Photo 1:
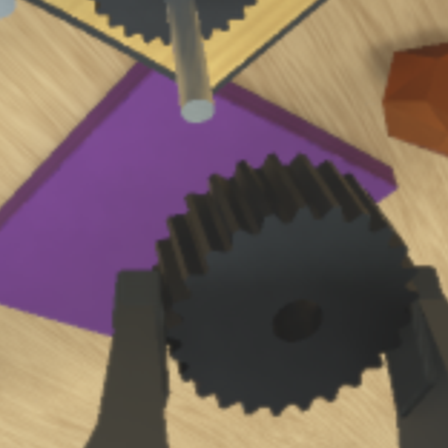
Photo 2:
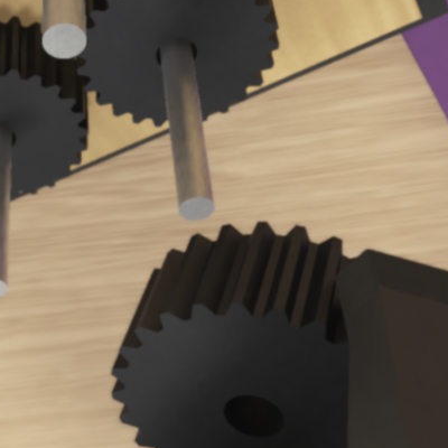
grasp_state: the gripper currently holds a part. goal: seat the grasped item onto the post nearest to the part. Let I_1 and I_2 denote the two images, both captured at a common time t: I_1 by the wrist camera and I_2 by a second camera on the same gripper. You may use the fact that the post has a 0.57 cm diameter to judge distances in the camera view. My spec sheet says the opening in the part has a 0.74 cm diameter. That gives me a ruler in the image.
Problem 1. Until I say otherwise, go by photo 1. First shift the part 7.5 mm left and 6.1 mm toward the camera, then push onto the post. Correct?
No. Swing the part's tail end 9° left and 22° away from the camera, pivoting on its leading end. Then make that move, and push it straight on.
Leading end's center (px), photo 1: (269, 259)
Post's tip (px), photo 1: (197, 111)
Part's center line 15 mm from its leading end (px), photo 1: (296, 319)
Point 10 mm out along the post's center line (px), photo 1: (204, 156)
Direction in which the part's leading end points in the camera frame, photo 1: [-0.05, -0.50, 0.86]
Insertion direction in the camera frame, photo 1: [0.00, -0.80, 0.59]
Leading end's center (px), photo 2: (275, 332)
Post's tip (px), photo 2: (196, 209)
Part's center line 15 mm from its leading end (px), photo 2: (254, 414)
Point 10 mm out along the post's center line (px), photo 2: (203, 259)
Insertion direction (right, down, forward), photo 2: [0.00, -0.80, 0.59]
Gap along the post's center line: 27.3 mm
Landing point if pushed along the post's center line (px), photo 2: (248, 179)
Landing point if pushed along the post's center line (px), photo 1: (245, 127)
